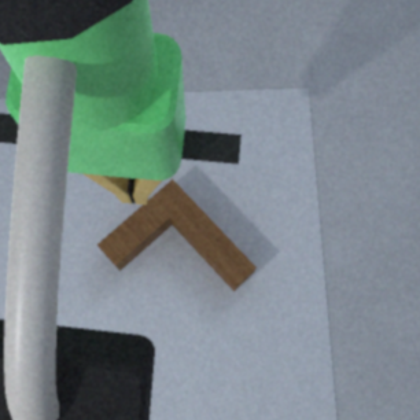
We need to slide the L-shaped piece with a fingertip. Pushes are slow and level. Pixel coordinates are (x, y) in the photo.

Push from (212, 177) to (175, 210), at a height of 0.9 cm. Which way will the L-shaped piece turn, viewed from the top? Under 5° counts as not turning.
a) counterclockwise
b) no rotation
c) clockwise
a
